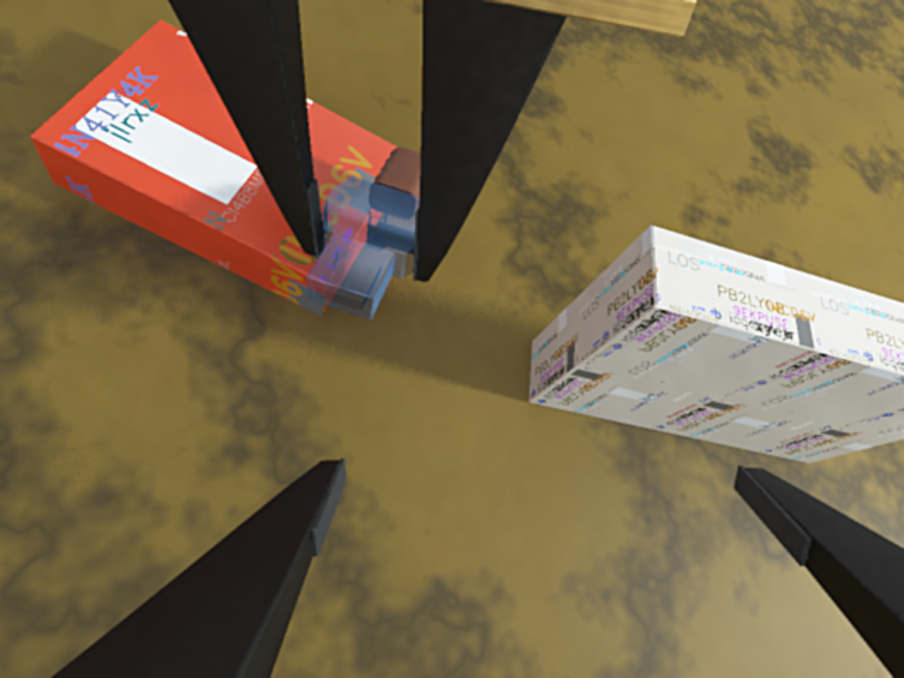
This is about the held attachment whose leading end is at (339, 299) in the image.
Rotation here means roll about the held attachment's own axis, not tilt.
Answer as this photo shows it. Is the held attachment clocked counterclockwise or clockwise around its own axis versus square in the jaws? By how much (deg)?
Clockwise, 6.1°
